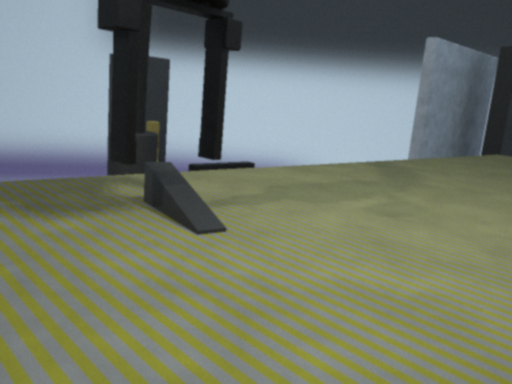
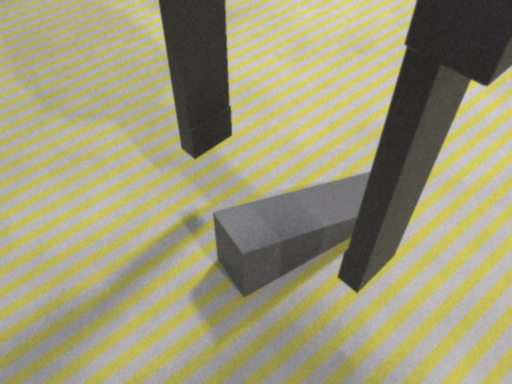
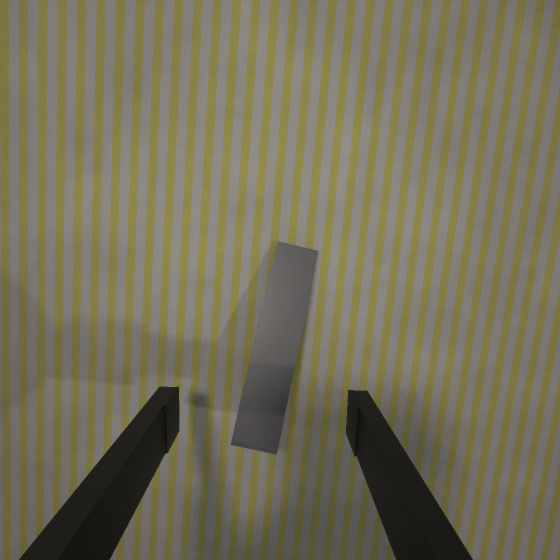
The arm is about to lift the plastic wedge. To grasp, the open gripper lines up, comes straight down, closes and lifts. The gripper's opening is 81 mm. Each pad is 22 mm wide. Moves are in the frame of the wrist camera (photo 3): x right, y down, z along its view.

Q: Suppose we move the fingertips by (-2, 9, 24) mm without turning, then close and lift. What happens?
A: It's held firmly, and lifts cleanly.
